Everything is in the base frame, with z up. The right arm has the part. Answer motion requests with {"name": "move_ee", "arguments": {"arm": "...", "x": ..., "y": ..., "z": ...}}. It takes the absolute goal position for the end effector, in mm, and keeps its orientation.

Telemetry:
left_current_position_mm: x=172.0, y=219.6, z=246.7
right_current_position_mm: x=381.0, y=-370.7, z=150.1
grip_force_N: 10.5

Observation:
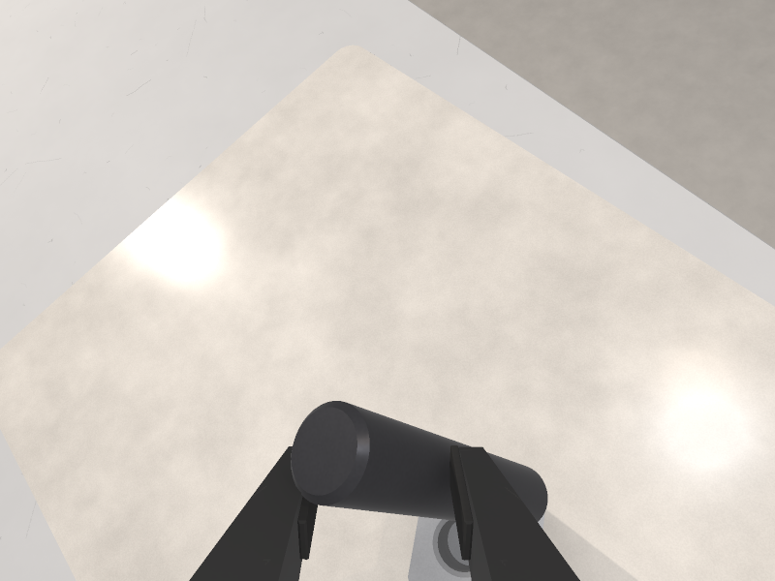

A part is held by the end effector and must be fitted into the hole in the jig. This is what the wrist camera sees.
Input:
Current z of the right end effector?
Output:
150.1 mm
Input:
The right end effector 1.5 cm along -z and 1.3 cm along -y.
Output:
{"name": "move_ee", "arguments": {"arm": "right", "x": 381.0, "y": -383.7, "z": 135.1}}
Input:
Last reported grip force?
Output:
10.5 N
